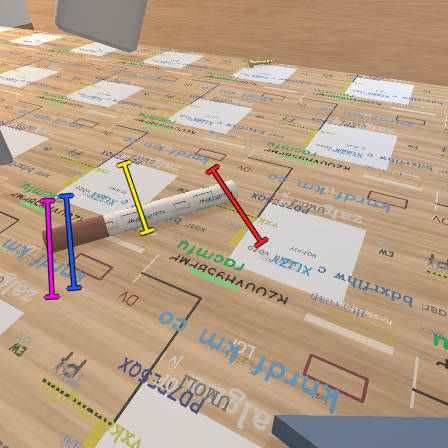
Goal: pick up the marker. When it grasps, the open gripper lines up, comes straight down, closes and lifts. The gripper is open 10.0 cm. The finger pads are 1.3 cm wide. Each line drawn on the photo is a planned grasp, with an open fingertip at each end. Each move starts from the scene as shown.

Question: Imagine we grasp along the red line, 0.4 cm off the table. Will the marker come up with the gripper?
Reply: Yes

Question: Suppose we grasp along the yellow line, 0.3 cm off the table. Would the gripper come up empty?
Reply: No
